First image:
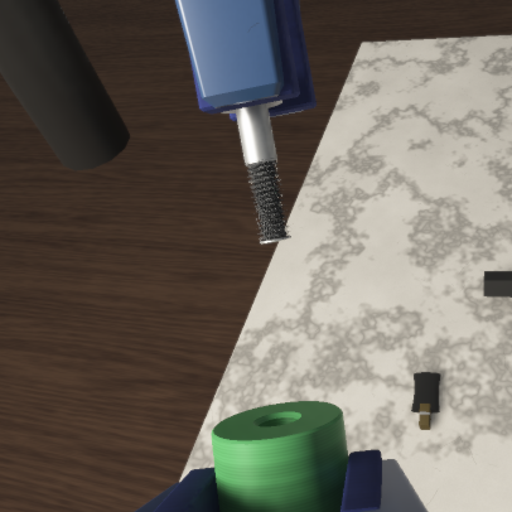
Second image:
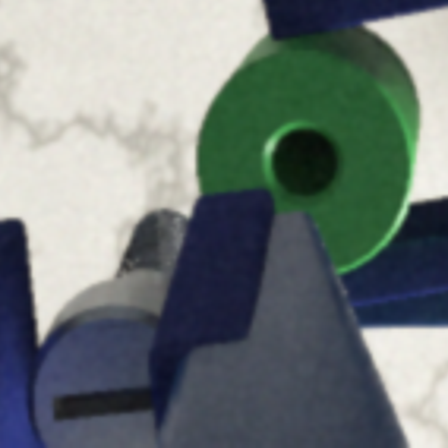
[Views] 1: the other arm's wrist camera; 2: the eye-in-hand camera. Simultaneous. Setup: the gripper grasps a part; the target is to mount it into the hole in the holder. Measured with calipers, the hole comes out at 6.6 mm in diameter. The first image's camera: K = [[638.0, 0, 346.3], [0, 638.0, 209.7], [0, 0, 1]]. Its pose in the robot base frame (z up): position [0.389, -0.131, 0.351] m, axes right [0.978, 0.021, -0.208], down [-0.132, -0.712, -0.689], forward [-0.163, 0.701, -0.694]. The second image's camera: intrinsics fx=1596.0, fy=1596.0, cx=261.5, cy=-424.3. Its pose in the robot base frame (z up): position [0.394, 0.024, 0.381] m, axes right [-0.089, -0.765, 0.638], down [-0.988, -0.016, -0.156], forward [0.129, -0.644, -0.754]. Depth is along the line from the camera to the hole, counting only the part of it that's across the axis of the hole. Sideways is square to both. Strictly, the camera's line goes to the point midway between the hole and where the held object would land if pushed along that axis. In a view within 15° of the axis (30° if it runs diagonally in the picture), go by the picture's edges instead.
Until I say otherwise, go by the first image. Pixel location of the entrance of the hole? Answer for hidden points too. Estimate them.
(277, 419)
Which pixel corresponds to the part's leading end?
(275, 240)
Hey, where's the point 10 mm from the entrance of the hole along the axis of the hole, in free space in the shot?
(270, 358)
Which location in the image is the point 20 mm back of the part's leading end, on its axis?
(255, 131)
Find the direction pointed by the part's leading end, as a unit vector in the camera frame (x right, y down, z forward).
[0.18, 0.98, 0.03]
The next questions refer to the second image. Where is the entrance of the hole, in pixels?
(303, 163)
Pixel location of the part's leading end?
(166, 244)
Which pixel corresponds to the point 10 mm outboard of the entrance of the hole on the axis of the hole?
(292, 190)
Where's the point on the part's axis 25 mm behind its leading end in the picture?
(124, 369)
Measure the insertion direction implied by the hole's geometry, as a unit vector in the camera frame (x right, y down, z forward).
[0.13, 0.12, 0.98]
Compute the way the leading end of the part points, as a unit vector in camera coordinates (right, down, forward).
[0.05, 0.09, 1.00]
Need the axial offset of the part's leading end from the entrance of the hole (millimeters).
29.4 mm
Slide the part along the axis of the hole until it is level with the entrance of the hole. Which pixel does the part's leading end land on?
(221, 157)
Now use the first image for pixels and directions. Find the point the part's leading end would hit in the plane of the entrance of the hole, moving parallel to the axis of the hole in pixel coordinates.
(295, 404)
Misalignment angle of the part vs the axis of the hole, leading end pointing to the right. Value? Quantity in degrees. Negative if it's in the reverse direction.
+3
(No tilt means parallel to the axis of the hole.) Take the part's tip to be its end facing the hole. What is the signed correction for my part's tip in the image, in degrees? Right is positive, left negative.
-3°
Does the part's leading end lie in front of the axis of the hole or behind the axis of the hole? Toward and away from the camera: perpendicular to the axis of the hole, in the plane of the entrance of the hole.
Behind
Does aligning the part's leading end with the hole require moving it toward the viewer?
Yes
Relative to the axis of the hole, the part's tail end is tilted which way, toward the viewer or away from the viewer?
Toward
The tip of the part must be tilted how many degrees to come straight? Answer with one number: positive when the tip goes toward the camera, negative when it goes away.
+4°
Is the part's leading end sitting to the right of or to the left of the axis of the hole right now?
Right
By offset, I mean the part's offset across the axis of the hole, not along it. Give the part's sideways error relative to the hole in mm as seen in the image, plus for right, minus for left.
+3.4 mm
